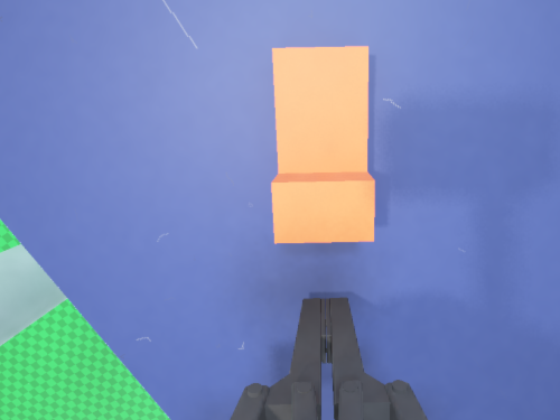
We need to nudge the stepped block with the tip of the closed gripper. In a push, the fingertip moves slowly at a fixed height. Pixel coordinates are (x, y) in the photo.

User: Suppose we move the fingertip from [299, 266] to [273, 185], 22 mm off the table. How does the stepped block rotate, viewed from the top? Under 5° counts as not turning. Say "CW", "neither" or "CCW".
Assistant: CW
